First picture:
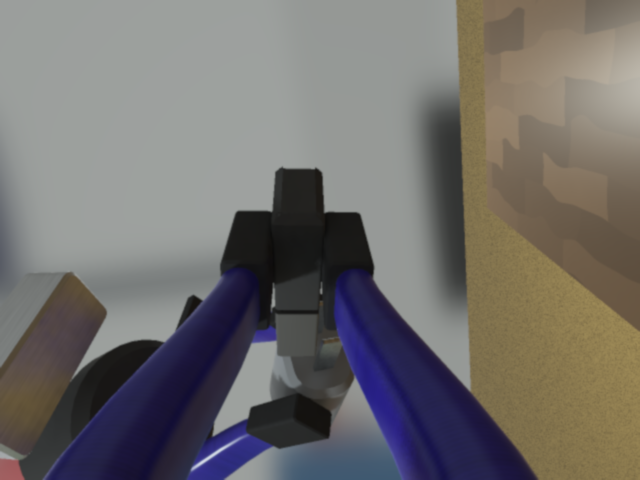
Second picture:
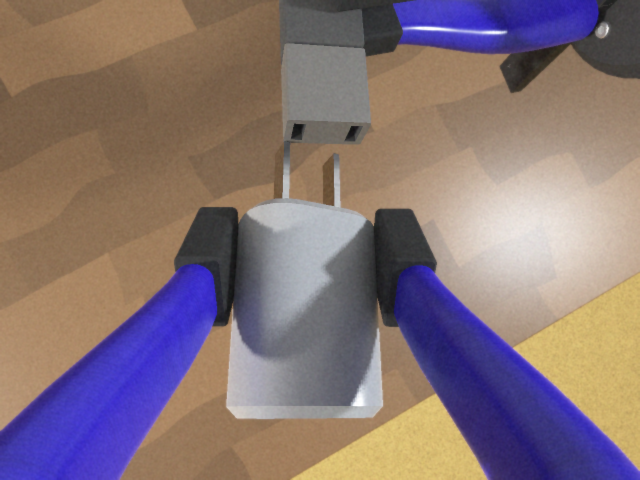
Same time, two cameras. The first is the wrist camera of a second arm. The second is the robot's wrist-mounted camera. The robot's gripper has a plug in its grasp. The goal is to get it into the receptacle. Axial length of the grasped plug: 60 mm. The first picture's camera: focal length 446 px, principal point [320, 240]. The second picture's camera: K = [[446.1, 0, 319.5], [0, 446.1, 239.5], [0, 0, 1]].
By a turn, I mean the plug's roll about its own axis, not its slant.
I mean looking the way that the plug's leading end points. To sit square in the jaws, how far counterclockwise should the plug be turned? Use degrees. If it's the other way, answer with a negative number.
23
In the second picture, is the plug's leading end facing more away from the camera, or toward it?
away
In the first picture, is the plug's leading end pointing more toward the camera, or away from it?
toward
